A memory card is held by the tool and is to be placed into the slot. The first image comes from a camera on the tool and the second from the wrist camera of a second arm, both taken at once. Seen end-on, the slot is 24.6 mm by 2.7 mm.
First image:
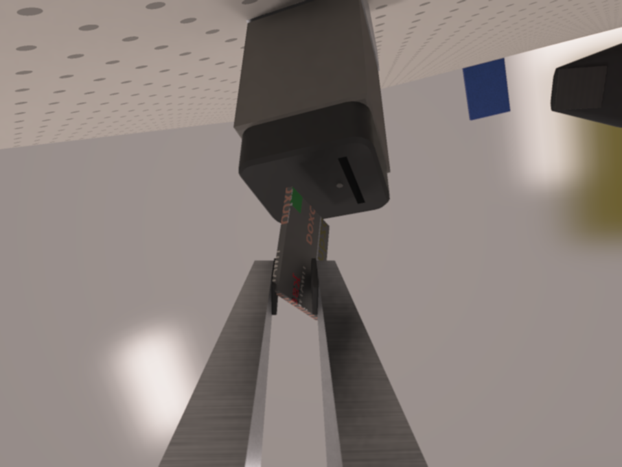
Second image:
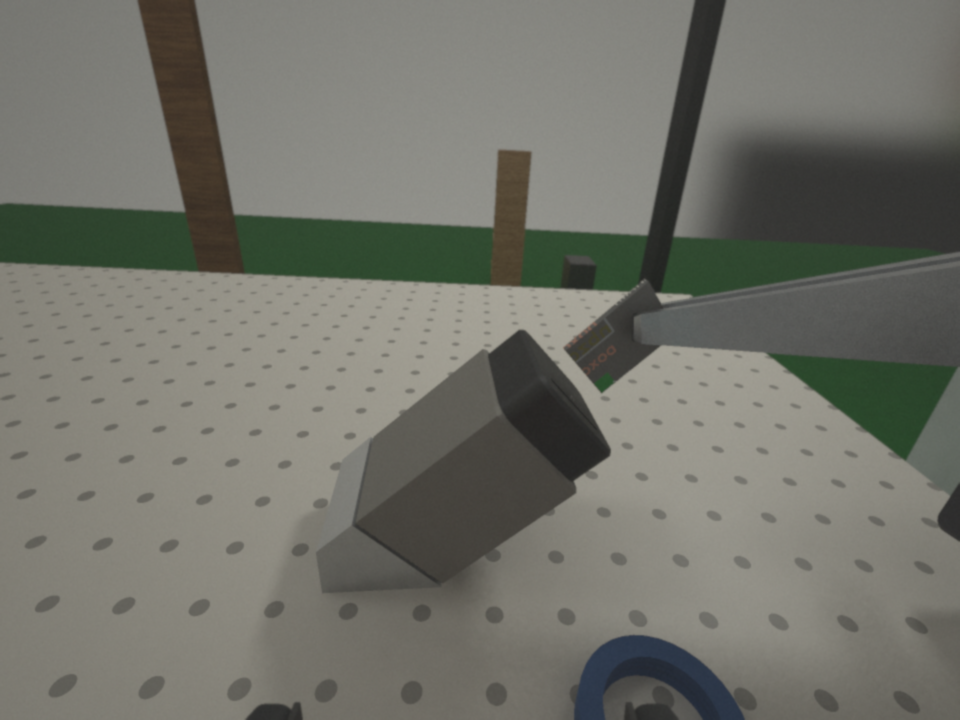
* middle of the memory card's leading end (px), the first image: [309, 207]
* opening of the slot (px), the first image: [352, 182]
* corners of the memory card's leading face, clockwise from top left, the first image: [286, 187], [292, 185], [329, 225], [324, 226]
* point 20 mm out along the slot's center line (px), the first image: [355, 238]
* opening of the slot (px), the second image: [575, 405]
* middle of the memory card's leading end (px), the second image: [582, 371]
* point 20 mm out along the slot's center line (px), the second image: [630, 365]
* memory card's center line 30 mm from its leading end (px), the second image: [657, 310]
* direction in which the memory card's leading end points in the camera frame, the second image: [-0.75, 0.64, 0.13]
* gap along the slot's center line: 7.1 mm
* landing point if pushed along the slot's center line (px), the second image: [565, 384]
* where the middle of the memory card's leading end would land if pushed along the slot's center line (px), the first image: [309, 189]
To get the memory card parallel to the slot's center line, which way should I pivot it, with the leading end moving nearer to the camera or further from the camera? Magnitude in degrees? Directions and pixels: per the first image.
further, 1.3°
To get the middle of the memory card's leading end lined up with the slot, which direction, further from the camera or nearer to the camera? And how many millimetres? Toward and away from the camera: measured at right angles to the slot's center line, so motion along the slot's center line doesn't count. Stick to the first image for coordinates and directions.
nearer, 3.0 mm
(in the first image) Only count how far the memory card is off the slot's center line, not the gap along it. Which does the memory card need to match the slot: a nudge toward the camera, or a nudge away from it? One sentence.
It needs a nudge toward the camera.
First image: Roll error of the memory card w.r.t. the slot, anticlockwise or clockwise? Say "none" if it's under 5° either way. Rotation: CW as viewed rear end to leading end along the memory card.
anticlockwise
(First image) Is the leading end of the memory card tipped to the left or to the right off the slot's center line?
right
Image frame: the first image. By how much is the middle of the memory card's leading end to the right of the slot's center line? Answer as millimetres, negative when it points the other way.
-13.6
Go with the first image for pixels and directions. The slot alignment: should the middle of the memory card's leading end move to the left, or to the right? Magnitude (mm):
right, 13.6 mm
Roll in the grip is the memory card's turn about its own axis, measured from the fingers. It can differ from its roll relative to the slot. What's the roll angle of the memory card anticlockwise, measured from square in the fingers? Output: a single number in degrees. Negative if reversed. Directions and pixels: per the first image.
+30.7
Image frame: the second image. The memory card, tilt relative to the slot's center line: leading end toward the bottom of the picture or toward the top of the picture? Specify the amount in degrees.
down, 2.8°
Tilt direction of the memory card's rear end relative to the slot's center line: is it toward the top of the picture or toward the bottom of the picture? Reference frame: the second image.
up
